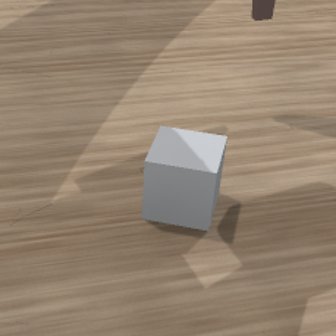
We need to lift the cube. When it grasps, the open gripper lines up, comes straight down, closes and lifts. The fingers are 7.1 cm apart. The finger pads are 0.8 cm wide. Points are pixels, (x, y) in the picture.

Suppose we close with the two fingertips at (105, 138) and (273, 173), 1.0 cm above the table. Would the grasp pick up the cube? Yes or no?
No
